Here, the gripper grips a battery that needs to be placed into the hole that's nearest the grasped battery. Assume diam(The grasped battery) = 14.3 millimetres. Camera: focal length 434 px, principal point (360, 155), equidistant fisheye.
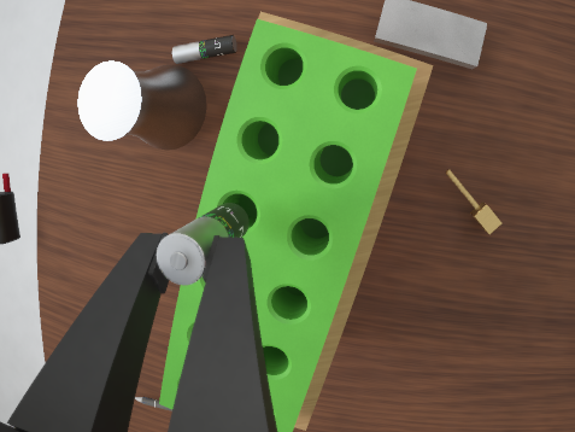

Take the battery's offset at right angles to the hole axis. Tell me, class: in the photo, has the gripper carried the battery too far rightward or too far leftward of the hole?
It has carried it too far rightward.
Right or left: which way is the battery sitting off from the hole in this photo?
right
